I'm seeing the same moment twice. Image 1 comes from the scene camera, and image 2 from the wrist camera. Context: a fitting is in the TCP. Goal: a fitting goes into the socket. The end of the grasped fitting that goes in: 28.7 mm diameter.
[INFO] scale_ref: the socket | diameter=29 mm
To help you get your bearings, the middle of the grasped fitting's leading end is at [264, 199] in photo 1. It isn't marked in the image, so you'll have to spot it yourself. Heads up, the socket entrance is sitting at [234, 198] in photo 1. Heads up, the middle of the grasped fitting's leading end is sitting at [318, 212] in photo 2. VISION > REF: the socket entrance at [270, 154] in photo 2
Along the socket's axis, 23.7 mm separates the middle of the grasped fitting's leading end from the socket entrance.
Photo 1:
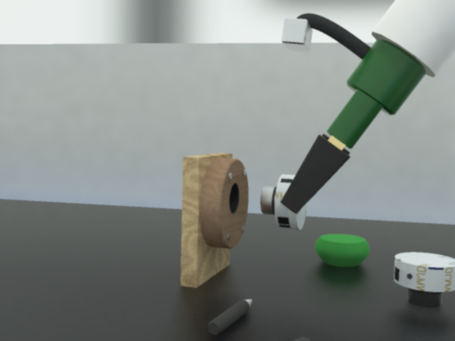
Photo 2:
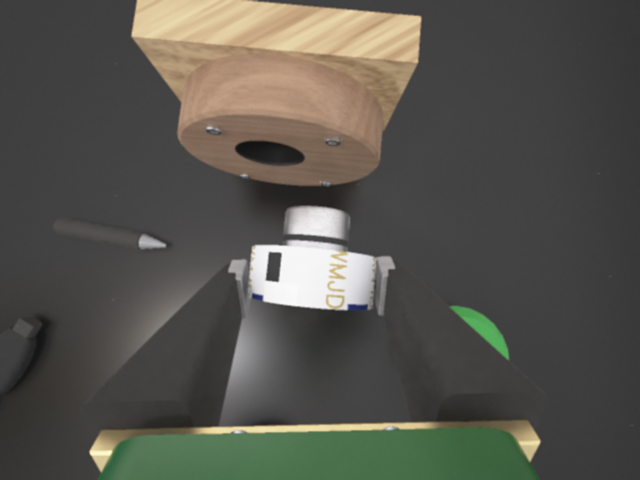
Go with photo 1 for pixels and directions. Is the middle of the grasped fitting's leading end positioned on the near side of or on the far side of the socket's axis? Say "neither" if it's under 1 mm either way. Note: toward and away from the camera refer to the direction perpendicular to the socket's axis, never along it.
far side
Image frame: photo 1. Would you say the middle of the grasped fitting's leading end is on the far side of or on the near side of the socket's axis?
far side
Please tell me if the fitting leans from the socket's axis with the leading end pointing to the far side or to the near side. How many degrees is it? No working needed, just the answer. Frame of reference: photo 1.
0.0 degrees
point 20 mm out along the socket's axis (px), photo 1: [253, 200]
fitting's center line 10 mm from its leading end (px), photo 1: [273, 200]
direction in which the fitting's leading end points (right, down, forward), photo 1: [-0.94, -0.05, 0.33]
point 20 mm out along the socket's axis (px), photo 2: [265, 198]
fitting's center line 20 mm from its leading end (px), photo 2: [313, 257]
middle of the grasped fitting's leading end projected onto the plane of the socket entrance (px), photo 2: [323, 161]
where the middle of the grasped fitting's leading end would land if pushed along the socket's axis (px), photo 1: [241, 198]
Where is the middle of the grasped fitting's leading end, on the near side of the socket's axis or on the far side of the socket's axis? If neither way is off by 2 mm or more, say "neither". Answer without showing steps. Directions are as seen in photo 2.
neither
